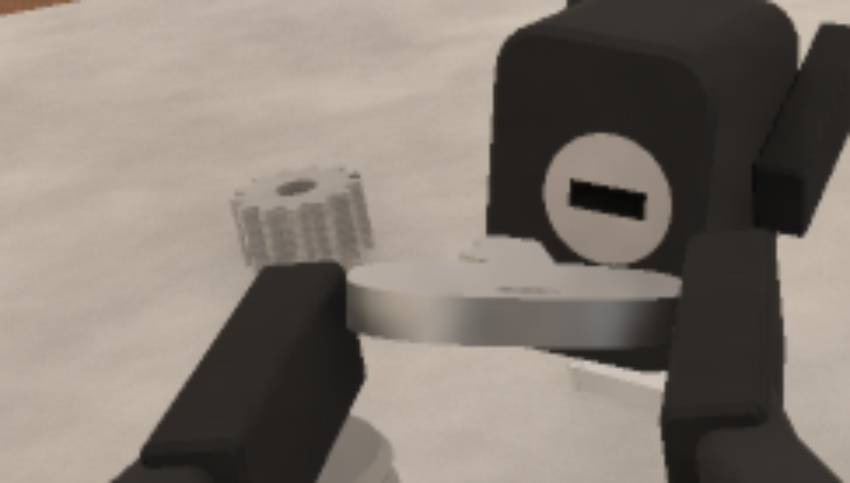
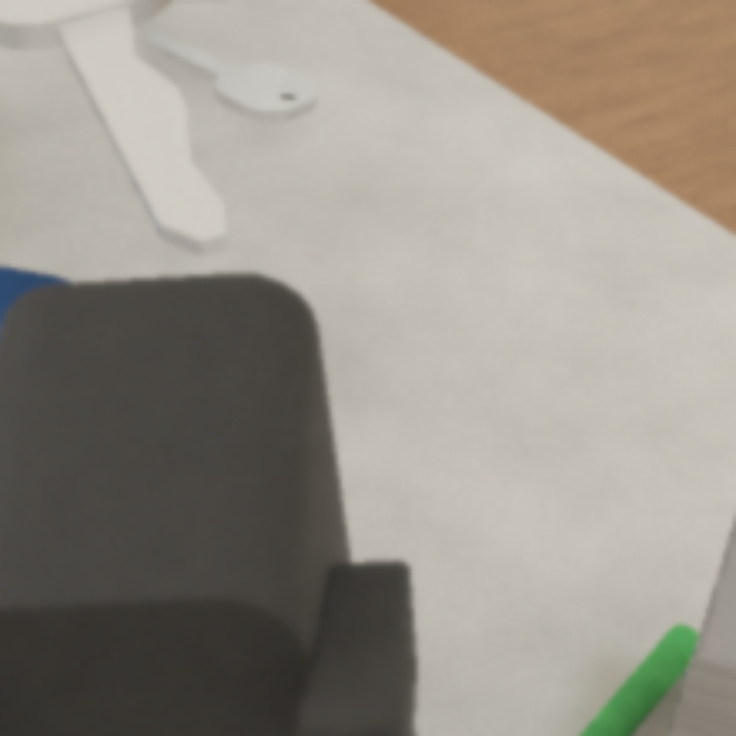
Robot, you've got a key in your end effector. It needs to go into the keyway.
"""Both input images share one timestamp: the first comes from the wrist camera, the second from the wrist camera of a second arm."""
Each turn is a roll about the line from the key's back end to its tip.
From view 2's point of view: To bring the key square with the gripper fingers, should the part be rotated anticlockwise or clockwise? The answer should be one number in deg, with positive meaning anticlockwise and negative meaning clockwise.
-7

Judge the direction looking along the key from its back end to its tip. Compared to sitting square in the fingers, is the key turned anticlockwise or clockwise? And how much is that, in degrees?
clockwise, 7°

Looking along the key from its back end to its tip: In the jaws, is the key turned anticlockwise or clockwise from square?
clockwise
